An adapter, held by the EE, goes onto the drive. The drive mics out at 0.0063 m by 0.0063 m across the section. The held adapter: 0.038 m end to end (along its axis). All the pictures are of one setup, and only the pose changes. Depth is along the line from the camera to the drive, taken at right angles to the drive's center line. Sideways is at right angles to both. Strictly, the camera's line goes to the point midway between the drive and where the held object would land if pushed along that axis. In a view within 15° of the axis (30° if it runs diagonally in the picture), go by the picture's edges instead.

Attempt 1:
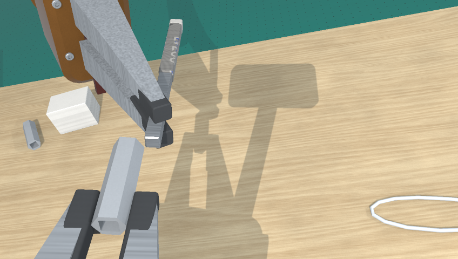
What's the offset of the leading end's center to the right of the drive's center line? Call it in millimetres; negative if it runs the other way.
-9.0
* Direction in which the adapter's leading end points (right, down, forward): [0.00, -0.70, 0.71]

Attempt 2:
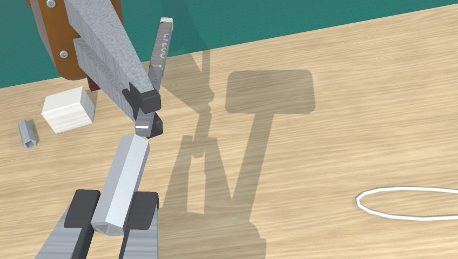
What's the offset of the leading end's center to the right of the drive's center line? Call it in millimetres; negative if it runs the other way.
-1.5
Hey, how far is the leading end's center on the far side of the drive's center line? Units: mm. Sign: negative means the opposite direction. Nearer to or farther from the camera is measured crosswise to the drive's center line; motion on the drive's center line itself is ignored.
-5.6
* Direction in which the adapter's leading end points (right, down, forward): [0.11, -0.78, 0.62]

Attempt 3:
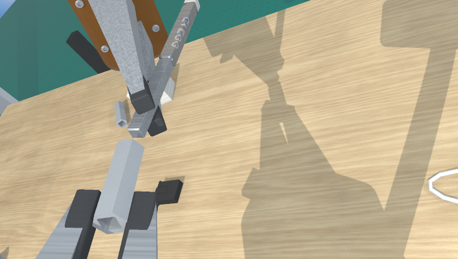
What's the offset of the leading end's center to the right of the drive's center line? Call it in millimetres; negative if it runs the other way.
0.5
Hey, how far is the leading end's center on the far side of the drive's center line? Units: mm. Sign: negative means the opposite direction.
-3.3
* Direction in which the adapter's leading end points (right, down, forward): [-0.01, -0.64, 0.77]

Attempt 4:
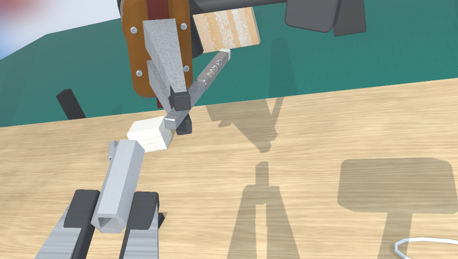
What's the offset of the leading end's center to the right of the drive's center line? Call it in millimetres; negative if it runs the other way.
-7.0
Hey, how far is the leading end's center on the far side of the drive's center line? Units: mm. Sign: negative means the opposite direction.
-9.4
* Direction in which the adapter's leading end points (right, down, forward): [-0.01, -0.64, 0.77]

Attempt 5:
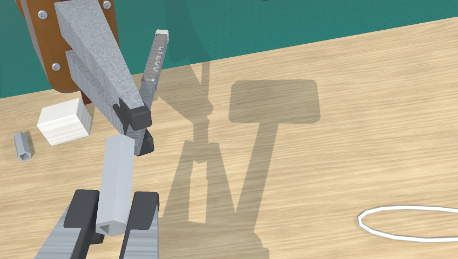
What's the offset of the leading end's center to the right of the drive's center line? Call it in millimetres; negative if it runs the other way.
-4.9
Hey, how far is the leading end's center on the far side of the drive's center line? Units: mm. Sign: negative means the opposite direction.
-4.0
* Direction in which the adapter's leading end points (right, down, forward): [-0.10, -0.77, 0.63]

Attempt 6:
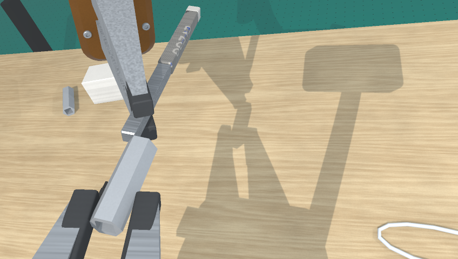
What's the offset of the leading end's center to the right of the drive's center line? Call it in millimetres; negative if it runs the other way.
6.5
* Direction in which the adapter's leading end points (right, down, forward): [0.20, -0.73, 0.65]
